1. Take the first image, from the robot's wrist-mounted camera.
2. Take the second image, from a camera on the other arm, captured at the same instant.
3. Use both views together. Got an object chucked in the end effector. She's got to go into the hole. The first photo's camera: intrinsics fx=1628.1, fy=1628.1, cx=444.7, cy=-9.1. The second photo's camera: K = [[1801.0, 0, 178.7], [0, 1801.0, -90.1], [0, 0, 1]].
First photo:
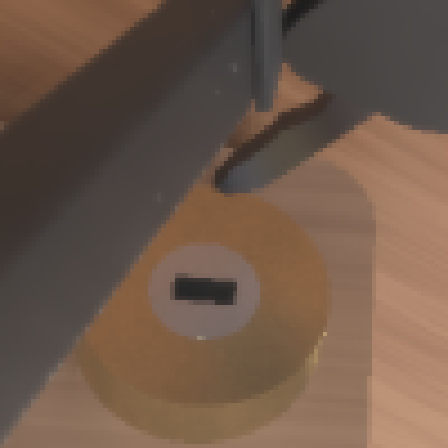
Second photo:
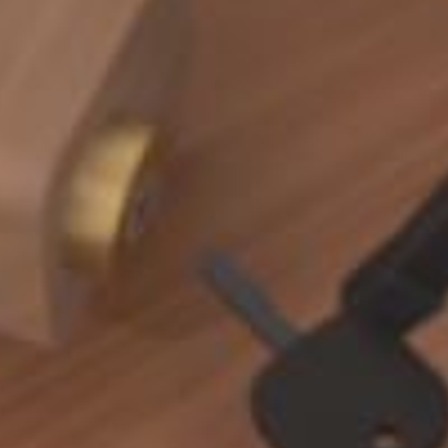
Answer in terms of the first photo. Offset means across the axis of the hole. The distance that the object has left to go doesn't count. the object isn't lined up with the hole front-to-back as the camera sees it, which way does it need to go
forward, toward the camera

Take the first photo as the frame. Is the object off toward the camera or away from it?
away

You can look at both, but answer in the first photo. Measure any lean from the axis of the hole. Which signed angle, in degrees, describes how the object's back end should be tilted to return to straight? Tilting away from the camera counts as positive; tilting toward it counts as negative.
+2°

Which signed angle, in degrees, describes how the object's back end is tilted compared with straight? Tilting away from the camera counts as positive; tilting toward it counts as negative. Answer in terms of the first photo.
-2°

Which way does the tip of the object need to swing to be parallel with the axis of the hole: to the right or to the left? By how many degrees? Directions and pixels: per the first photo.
31° right

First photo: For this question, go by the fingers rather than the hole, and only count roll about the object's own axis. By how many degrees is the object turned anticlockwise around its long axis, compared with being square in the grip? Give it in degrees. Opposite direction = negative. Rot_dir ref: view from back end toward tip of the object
2
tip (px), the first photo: (220,182)
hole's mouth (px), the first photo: (204,290)
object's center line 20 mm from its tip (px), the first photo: (337,104)
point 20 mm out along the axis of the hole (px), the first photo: (219,186)
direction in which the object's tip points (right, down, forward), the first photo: [-0.67, 0.46, 0.58]
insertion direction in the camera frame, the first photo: [-0.18, 0.66, 0.73]
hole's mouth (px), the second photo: (142,204)
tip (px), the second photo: (205,250)
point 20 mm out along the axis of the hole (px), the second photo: (259,242)
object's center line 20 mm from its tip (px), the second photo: (283,333)
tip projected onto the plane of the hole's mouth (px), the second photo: (143,229)
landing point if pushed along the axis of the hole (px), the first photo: (212,238)

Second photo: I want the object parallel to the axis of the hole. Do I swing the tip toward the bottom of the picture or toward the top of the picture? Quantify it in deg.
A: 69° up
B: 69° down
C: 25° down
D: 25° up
C
